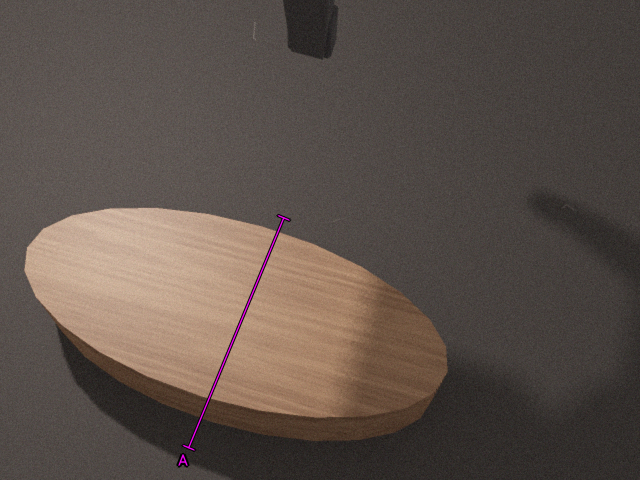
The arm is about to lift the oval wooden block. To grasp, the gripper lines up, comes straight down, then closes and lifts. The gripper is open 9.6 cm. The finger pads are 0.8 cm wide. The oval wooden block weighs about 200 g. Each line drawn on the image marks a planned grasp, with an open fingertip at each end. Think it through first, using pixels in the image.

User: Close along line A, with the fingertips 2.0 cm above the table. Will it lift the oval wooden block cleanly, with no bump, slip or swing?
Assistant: Open fingertips: (188, 447) and (283, 217)
Way in: clear.
The fingers overlap it by 2.1 cm from their tips.
Width at the pads: 6.6 cm
Once gripped, the pads press on it head-on.
Weight: about 200 g
Center of mass: (236, 326), 0.1 cm horizontally from the middle of where it's gripped
The pads can hold that.
Answer: Yes.
